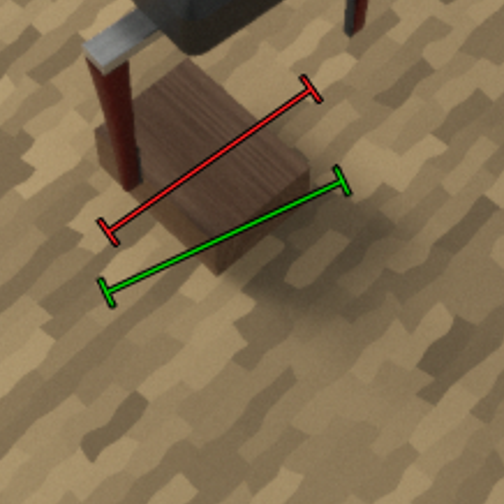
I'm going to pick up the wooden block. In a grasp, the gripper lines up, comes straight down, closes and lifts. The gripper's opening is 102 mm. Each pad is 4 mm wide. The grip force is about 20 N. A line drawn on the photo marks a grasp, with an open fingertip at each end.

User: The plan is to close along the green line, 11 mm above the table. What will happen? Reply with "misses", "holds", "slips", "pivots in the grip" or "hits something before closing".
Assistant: slips
